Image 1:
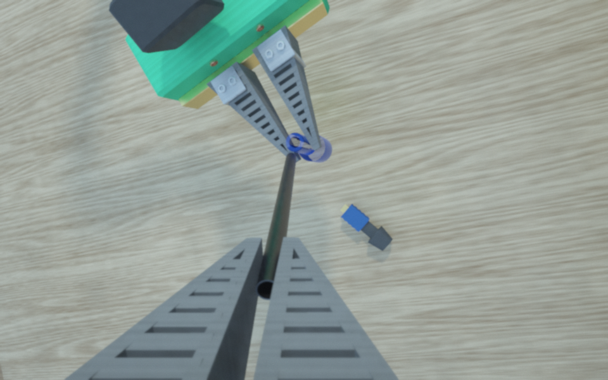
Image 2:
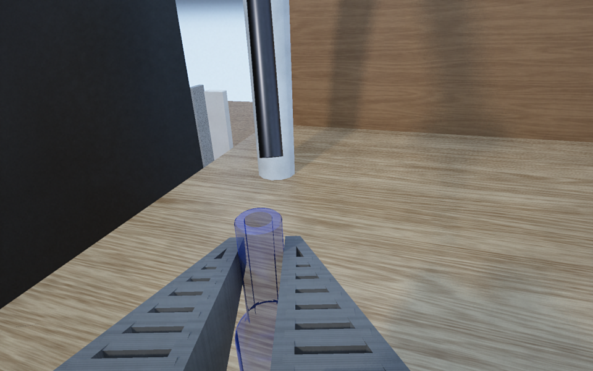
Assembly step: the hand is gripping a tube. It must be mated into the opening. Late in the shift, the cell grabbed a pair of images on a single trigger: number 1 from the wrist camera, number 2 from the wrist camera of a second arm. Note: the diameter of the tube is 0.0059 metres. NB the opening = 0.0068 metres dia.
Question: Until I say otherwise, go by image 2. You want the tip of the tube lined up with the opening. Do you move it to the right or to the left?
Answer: Left

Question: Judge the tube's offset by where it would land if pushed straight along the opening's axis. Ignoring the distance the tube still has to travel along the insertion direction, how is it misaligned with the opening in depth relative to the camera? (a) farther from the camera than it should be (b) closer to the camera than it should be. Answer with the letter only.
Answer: a

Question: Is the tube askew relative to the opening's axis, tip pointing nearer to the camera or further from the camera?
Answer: Nearer

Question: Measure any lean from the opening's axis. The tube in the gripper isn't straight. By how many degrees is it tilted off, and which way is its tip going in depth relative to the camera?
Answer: 24°, tip toward the camera
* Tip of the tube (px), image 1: (291, 157)
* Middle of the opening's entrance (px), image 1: (294, 142)
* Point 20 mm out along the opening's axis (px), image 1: (283, 138)
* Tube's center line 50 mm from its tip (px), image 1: (285, 191)
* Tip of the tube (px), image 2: (271, 157)
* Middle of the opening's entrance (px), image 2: (258, 219)
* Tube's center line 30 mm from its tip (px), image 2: (261, 33)
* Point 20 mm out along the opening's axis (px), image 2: (250, 138)
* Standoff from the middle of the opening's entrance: 12 mm
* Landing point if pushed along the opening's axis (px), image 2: (274, 199)
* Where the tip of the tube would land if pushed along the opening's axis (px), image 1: (297, 158)
